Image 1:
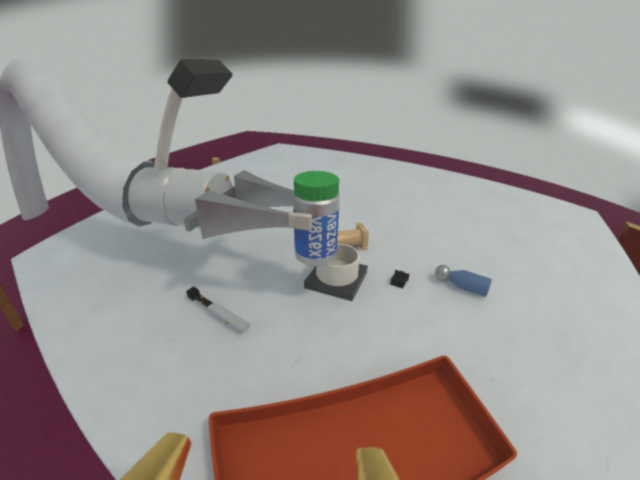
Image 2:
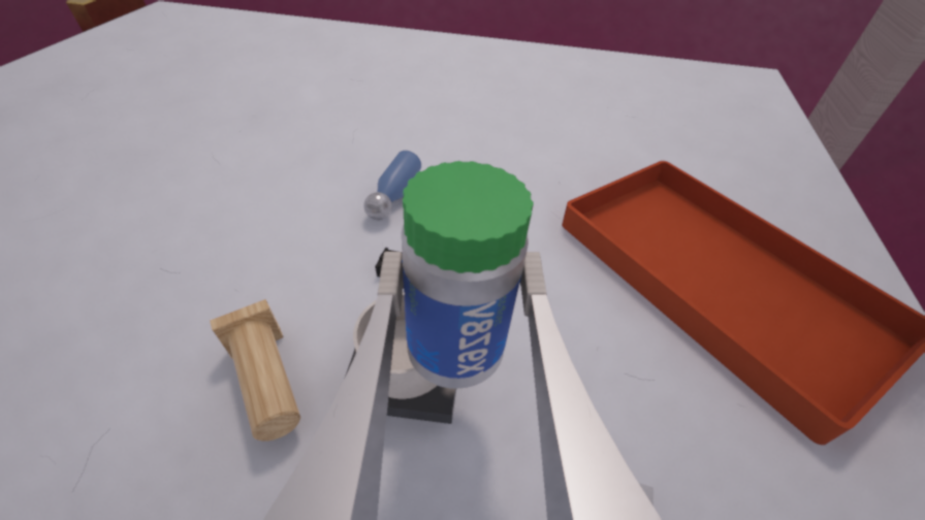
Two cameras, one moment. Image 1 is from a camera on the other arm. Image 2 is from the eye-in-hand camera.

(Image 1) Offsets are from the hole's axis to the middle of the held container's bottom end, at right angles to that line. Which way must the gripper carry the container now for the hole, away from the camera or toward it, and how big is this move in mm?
Away from the camera, 18.9 mm.
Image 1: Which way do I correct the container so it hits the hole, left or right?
right
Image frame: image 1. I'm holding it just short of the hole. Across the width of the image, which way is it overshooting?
To the left.
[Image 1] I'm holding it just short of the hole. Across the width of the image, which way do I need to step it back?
To the right.
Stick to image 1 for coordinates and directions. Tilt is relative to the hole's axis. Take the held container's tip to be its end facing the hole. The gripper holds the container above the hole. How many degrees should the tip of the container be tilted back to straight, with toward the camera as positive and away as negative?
+3°
